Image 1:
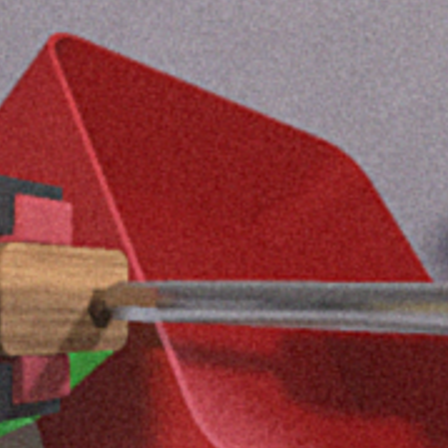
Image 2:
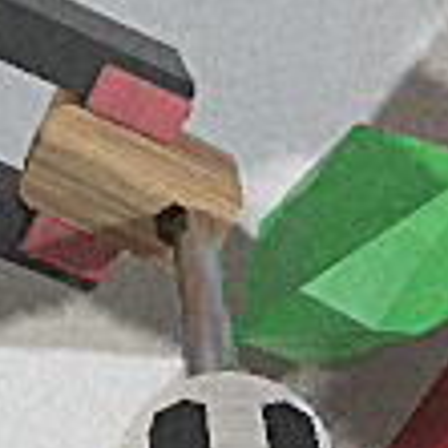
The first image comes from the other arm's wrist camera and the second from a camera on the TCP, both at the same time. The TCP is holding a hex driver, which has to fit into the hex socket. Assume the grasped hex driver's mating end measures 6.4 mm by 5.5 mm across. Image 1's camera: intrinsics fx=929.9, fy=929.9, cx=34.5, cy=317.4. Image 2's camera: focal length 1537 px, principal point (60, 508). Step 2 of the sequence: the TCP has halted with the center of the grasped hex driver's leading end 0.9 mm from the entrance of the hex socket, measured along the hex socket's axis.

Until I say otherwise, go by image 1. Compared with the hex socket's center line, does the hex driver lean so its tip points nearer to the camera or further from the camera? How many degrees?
Nearer, 1 degree
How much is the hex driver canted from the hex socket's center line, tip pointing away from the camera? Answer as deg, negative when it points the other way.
-1
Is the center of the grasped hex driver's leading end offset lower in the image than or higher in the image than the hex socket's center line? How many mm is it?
Higher, 1 mm
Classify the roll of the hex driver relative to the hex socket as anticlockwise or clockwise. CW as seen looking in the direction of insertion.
Anticlockwise
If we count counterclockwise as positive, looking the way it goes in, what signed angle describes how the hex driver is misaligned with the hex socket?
17°
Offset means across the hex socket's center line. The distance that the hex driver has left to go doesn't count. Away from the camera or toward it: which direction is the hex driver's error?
Away from the camera.
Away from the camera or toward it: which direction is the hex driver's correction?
Toward the camera.
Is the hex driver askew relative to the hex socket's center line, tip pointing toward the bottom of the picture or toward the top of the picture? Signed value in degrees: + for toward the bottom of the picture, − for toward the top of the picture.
-1
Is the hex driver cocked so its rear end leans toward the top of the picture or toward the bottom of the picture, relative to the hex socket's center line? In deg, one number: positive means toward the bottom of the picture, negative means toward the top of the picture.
+1
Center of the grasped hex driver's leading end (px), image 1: (113, 300)
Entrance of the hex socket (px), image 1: (100, 308)
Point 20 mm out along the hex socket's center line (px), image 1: (210, 310)
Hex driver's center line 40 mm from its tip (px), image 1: (360, 306)
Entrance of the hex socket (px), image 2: (175, 225)
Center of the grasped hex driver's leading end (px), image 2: (193, 225)
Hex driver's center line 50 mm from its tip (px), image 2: (210, 366)
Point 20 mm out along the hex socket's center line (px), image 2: (178, 271)
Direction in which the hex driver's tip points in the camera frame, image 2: [0.04, -0.49, 0.87]
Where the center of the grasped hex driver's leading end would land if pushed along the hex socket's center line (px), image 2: (193, 224)
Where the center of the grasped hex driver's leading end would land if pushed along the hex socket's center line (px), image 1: (109, 300)
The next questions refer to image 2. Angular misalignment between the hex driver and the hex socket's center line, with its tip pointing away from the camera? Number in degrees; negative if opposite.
-1
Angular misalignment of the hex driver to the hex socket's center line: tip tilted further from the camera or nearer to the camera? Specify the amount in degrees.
Nearer, 1 degree
